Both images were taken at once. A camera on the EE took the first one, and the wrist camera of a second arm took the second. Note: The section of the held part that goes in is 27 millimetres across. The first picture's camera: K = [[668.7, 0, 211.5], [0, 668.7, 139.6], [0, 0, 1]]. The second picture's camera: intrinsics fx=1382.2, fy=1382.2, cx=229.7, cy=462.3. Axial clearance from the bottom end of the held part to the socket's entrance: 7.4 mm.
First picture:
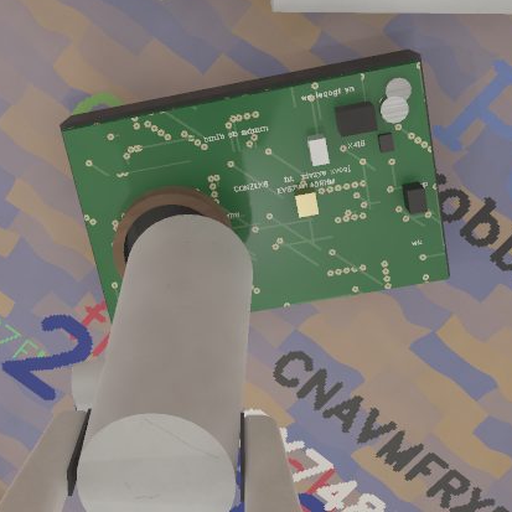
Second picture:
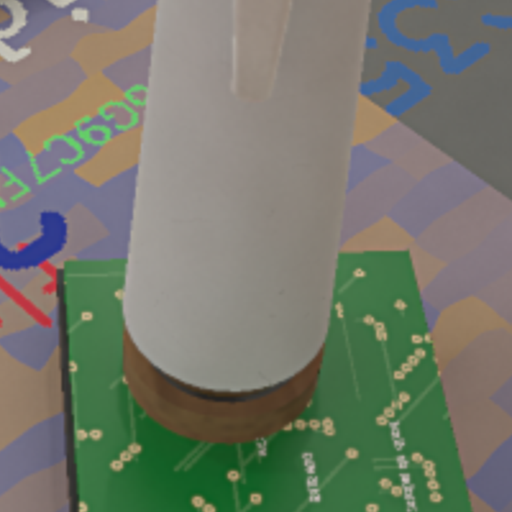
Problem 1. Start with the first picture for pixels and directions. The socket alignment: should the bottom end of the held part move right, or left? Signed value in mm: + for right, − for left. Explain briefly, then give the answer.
Tip at (191, 264), socket at (173, 252)
Gap along the axis ≈ 7.4 mm
Pushed straight in, it lands at (193, 253)
Its miss has a component of 19.4 px right
Scale that way ≈ 3.6 px/mm
Offset = 19.4 / 3.6 = 5.4 mm
So: -5.4
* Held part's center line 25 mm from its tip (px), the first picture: (183, 309)
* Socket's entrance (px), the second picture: (224, 335)
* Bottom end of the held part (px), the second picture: (223, 333)
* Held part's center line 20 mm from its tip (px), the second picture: (233, 249)
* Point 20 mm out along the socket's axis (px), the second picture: (234, 255)
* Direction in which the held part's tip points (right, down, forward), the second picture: [-0.08, 0.55, 0.83]
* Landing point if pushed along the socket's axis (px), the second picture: (220, 360)
